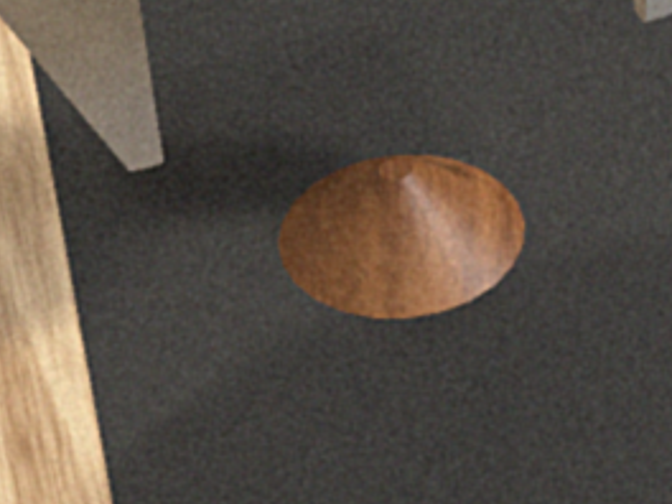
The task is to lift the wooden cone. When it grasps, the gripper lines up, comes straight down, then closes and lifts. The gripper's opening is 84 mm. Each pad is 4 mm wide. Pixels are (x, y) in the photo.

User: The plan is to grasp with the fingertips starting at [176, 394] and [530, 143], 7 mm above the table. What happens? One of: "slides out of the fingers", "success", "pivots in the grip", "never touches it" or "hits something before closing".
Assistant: slides out of the fingers
